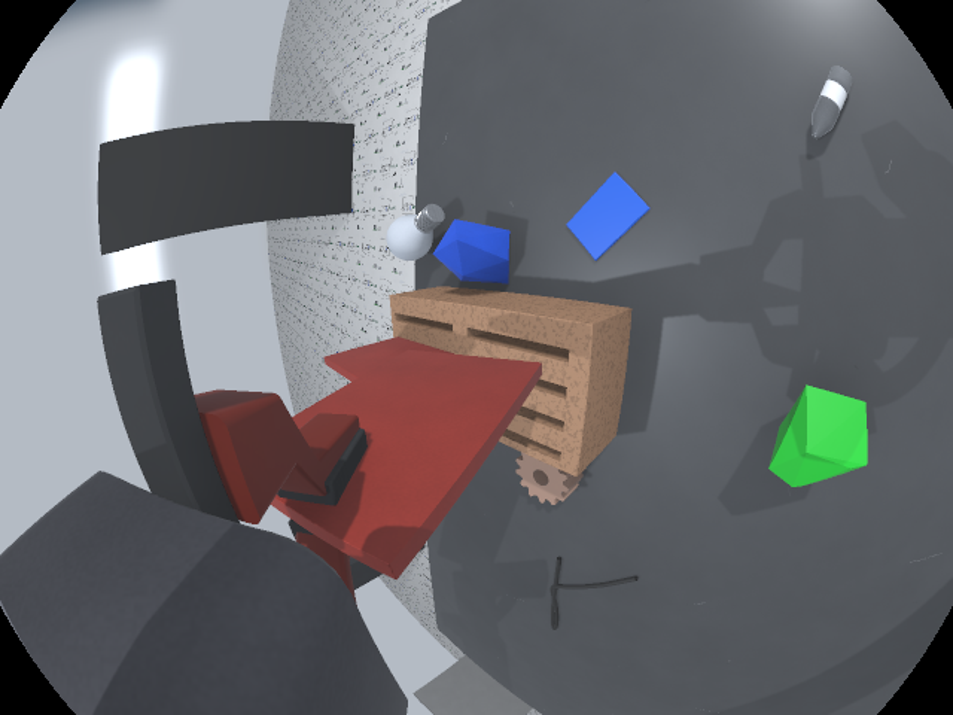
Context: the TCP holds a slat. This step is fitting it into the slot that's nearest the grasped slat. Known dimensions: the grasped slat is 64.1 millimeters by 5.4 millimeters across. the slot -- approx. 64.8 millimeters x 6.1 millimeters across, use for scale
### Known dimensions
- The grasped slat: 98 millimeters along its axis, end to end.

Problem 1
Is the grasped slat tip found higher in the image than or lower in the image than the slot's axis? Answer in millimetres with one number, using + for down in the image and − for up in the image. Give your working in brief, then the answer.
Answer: Tip at (469,361), slot at (511,342)
Gap along the axis ≈ 29.4 mm
Pushed straight in, it lands at (512,345)
Its miss has a component of 2.8 px down in the image
Scale that way ≈ 2.03 px/mm
Offset = 2.8 / 2.03 = 1.4 mm
So: 1.4
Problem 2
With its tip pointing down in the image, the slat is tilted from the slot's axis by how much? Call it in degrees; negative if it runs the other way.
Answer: -10
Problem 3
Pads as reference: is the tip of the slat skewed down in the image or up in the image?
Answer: up
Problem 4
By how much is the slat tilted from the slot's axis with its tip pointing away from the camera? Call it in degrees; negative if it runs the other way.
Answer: 18
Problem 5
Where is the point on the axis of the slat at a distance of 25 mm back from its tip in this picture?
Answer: (440,384)
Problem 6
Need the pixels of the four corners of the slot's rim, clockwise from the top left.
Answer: (466,327), (569,349), (568,362), (467,337)
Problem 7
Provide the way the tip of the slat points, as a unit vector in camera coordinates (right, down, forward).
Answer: [0.42, -0.34, 0.84]
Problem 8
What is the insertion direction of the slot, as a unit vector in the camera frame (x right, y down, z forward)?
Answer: [0.71, -0.25, 0.66]
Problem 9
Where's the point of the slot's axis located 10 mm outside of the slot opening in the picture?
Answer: (498,347)
